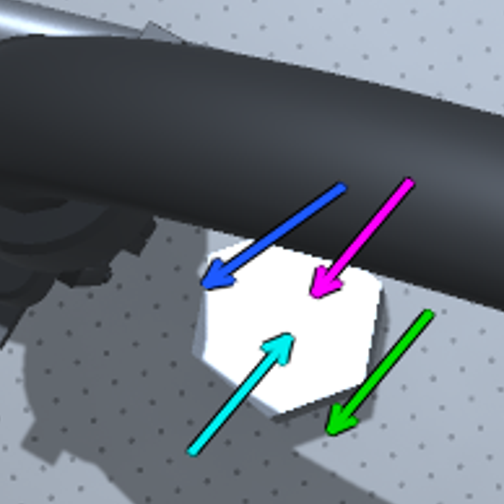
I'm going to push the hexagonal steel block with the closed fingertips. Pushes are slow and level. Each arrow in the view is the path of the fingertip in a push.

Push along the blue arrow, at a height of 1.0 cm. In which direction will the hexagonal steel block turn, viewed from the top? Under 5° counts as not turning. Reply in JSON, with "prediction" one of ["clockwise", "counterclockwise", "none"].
{"prediction": "counterclockwise"}

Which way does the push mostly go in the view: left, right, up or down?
left

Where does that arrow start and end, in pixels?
From (341, 187) to (207, 283)
